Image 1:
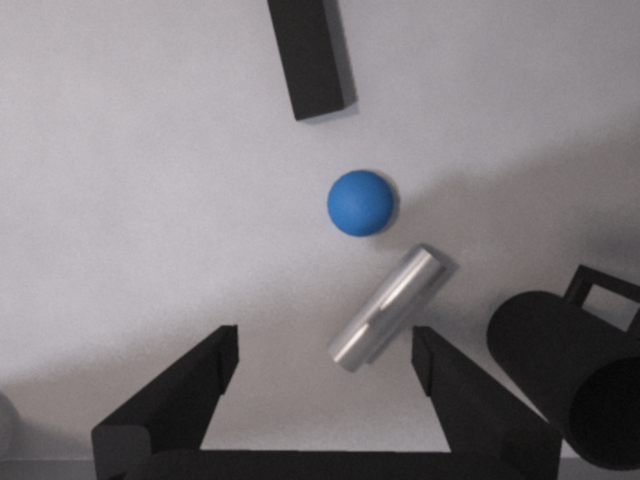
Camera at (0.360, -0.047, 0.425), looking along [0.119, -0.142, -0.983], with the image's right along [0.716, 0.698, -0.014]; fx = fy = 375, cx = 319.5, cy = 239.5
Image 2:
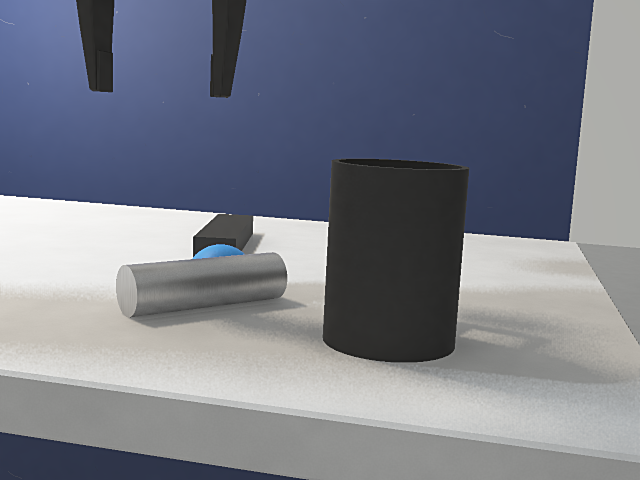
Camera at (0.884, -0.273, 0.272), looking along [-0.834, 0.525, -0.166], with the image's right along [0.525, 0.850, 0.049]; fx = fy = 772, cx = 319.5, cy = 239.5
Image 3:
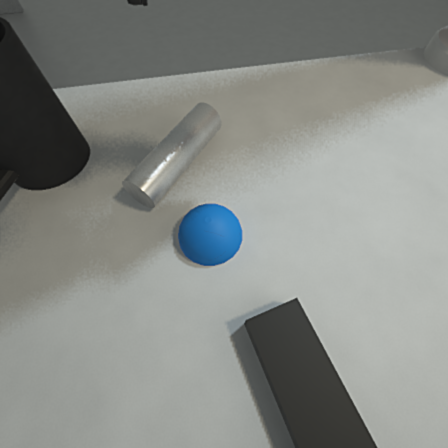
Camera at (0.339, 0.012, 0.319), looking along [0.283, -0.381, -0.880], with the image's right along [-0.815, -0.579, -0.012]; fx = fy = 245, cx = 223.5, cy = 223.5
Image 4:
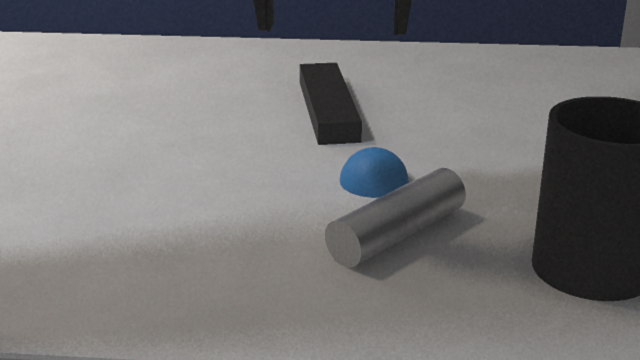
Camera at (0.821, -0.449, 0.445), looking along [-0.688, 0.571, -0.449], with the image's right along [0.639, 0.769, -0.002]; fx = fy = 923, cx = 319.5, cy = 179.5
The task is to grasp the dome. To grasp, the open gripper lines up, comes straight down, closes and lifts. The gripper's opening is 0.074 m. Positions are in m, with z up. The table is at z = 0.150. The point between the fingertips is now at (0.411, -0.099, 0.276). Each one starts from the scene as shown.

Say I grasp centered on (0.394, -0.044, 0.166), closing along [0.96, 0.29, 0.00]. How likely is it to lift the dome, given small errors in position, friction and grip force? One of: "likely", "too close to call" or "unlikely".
unlikely

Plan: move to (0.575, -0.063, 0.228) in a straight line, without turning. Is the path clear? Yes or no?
No
